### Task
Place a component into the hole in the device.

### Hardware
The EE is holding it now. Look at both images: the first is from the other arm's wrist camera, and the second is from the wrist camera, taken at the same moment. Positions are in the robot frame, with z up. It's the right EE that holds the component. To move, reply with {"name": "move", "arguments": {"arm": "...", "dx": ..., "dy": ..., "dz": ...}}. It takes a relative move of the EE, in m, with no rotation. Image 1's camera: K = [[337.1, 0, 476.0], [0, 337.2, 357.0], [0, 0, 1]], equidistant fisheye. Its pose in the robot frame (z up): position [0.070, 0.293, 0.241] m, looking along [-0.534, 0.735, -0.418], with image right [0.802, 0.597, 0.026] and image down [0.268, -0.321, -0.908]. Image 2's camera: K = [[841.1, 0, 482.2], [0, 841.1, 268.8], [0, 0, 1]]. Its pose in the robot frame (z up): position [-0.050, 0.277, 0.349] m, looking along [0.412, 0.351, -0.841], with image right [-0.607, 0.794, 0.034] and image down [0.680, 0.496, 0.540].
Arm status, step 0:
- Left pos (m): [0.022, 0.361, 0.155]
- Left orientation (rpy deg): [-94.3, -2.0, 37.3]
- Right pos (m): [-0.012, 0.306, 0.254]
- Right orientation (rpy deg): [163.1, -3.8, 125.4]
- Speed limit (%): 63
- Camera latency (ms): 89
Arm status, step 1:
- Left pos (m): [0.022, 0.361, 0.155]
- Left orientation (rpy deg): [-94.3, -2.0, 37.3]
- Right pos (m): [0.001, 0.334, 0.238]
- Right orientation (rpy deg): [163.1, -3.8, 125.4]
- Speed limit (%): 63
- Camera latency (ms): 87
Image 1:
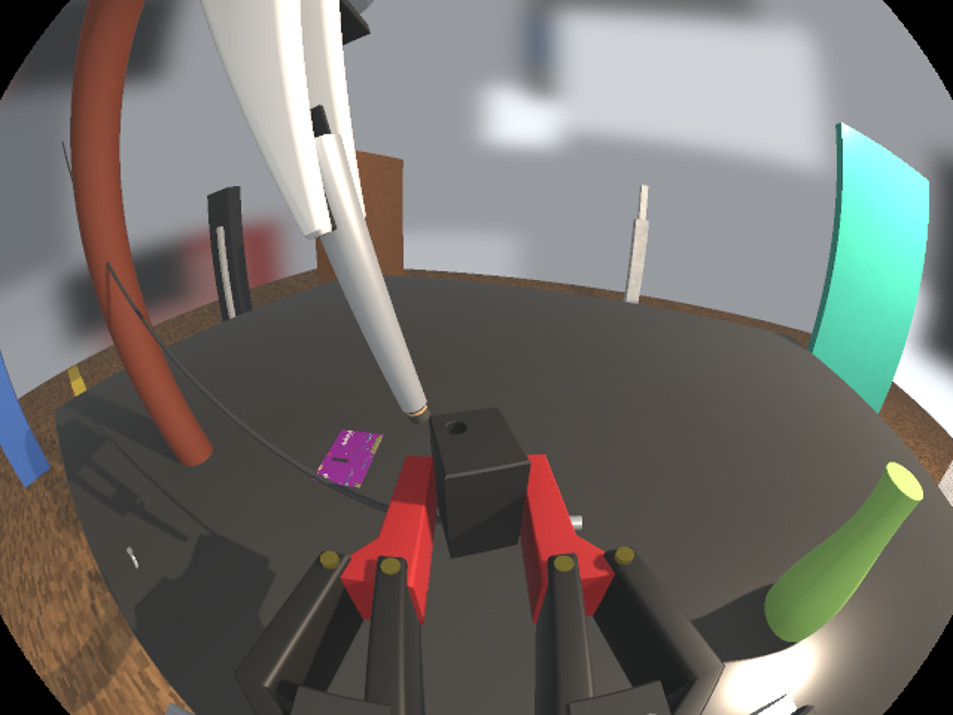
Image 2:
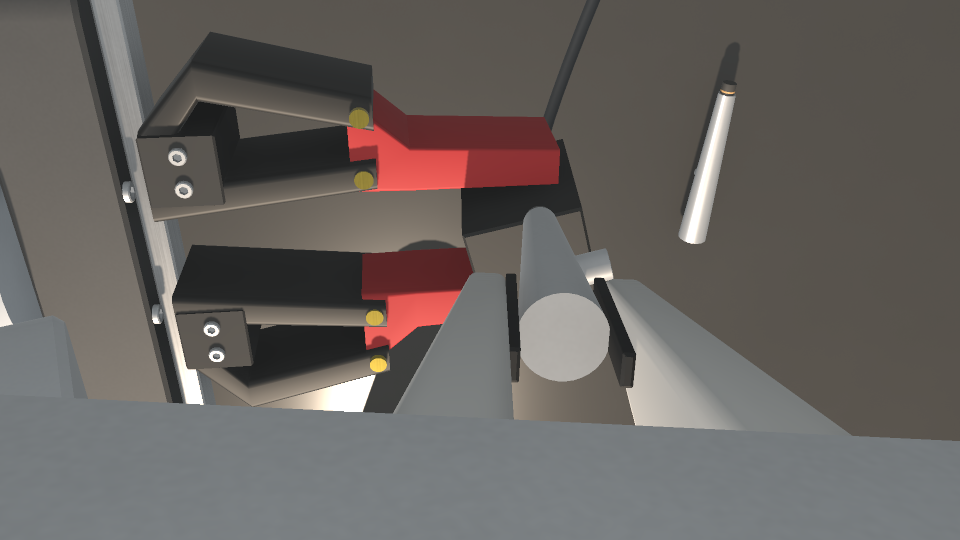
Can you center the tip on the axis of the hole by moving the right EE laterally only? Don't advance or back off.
{"name": "move", "arguments": {"arm": "right", "dx": 0.005, "dy": 0.009, "dz": 0.000}}
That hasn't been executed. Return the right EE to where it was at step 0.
{"name": "move", "arguments": {"arm": "right", "dx": -0.013, "dy": -0.028, "dz": 0.016}}
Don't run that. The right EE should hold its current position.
{"name": "move", "arguments": {"arm": "right", "dx": 0.000, "dy": 0.000, "dz": 0.000}}
